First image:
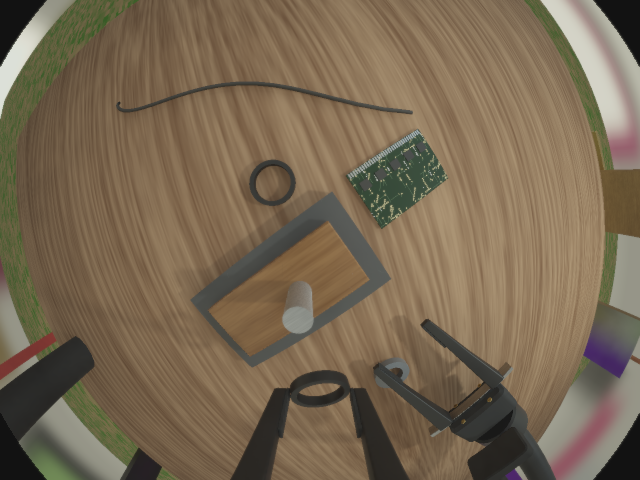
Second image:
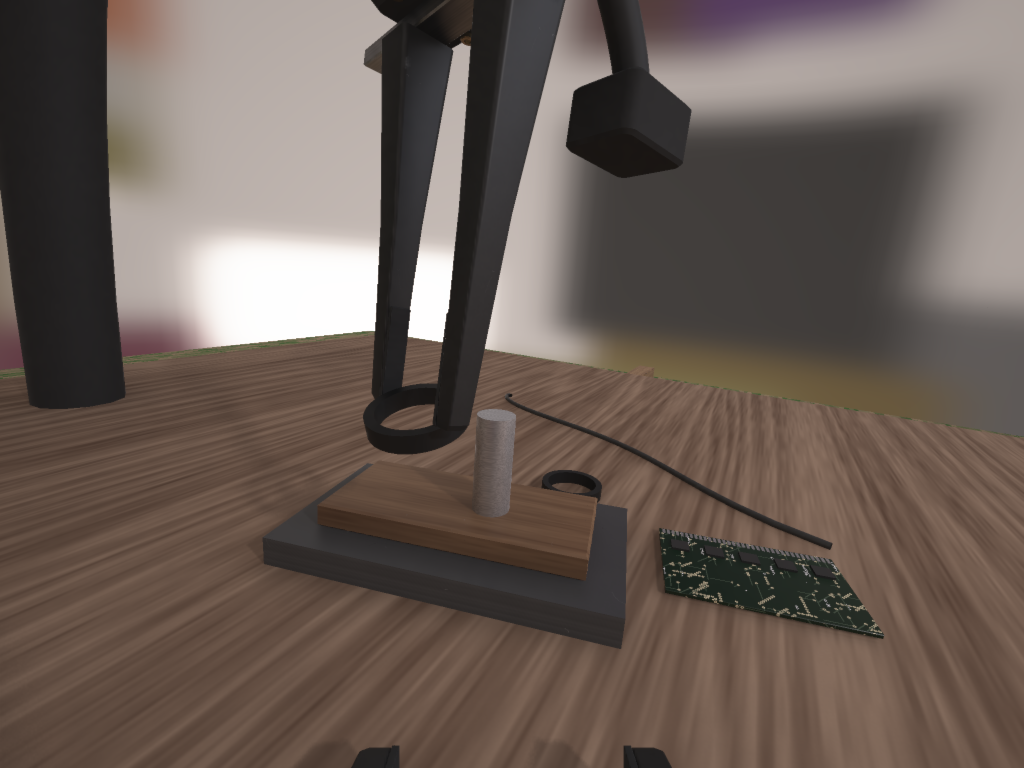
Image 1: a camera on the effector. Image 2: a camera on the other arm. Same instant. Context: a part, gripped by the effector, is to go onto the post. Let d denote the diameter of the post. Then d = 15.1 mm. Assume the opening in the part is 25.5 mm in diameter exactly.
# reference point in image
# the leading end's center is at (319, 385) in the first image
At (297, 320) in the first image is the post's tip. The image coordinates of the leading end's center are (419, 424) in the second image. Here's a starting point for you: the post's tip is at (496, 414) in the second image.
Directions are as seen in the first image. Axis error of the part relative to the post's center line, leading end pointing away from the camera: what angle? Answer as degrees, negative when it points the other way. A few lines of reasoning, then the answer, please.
If it were straight, the part would be seen about 45° from end-on
It's seen about 60° from end-on
Its rear end leans 60 - 45 = 15° away from the camera, so its leading end points towards the camera
So: -15

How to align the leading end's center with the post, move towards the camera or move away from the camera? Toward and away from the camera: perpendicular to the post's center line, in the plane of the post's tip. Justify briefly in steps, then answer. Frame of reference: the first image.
The first image: leading end at (319, 385), post at (297, 320)
The second image: leading end at (419, 424), post at (496, 414)
Let g be the gap along the axis, d the offset away from the first image's camera, and s the offset to the right in the first image
s ≈ 10.1 mm
In the first image it looks 36.4 mm out along the axis: 0.48 g + 0.88 d - 0.08 s = 36.4
In the second image it looks -4.7 mm out along the axis: 0.95 g - 0.19 d - 0.23 s = -4.7
Solving: g = 5.4 mm, d = 39.4 mm
So: Towards

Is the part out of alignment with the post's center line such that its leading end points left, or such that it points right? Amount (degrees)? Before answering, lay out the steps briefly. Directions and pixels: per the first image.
Leading end at (319, 385)
10 mm back along its center line: (322, 400)
If it were straight, that would be at (320, 398)
The difference has a component of 2.0 px right
At about 1.95 px/mm, that's 2.0 / 1.95 = 1.0 mm
Its rear end leans asin(1.0 / 10) = 6° that way, so its leading end points left
So: Left, 6°
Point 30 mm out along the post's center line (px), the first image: (295, 357)
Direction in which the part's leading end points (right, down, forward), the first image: [-0.15, -0.38, 0.91]
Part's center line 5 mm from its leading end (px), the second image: (416, 411)
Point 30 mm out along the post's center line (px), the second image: (501, 337)
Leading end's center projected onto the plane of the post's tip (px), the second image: (418, 441)
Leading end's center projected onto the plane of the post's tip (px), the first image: (318, 379)

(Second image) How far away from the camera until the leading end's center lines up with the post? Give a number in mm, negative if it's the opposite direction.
31.1
